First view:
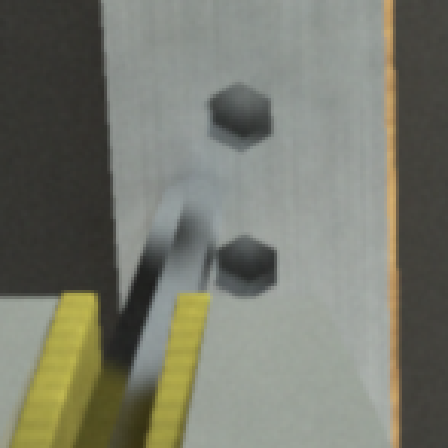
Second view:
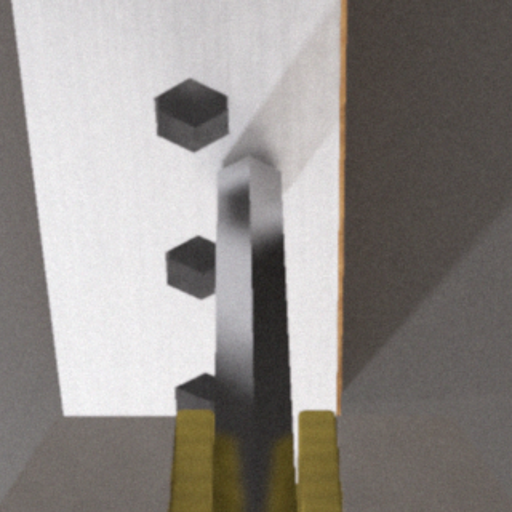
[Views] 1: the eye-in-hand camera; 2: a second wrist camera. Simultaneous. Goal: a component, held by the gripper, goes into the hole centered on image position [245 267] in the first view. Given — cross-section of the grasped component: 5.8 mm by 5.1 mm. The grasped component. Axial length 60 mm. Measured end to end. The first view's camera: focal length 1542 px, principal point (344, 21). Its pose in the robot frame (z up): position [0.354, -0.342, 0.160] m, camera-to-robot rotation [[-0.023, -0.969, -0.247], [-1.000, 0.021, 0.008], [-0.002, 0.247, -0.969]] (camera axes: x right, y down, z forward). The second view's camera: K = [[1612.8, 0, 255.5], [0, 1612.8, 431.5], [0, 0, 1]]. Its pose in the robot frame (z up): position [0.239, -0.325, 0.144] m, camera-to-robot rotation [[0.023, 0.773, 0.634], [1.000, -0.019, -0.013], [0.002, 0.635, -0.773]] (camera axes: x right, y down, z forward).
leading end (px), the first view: (194, 204)
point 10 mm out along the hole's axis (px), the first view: (237, 316)
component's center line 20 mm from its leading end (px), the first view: (165, 300)
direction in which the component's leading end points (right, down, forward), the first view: [0.01, -0.25, 0.97]
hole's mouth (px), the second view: (191, 116)
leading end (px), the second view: (249, 185)
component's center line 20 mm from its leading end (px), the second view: (251, 334)
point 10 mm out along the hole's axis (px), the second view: (187, 183)
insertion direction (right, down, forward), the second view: [0.00, -0.63, 0.77]
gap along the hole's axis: 0.2 mm
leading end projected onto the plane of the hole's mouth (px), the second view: (249, 184)
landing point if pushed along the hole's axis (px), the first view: (194, 203)

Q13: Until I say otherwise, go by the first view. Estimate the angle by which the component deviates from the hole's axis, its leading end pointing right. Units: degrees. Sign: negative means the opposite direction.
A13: 1

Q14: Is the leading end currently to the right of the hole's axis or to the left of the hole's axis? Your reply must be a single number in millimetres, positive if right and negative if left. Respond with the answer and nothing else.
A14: -5.6

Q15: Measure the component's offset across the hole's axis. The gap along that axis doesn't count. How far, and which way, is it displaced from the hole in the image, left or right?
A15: 5.6 mm left

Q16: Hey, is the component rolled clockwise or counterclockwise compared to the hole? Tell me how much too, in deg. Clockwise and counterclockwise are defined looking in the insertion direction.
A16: 1° clockwise

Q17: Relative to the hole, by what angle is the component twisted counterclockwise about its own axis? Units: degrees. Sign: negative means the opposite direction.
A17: -1

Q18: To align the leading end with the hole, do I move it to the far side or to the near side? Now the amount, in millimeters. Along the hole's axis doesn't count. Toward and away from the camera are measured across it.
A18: 5.0 mm to the far side

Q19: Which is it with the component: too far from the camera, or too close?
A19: Too close to the camera, 5.0 mm.
